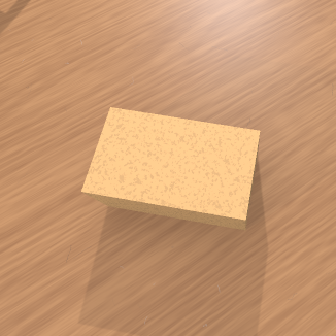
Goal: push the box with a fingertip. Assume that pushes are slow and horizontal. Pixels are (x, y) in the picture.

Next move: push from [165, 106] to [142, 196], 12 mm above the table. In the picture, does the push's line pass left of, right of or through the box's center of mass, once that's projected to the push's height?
Left of it

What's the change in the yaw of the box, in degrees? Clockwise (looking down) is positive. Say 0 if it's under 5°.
-25
